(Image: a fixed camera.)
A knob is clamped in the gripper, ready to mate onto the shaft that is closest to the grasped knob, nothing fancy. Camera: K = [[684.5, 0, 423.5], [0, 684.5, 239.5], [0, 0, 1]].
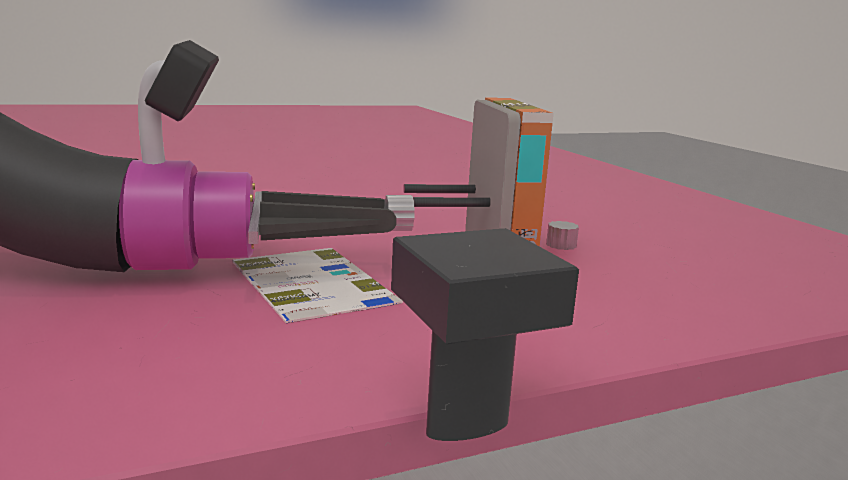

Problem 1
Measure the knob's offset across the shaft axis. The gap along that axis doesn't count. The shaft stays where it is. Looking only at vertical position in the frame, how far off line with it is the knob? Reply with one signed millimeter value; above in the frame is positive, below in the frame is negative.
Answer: -8 mm
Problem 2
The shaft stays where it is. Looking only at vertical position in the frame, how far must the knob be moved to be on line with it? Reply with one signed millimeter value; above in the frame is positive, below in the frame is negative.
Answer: +8 mm
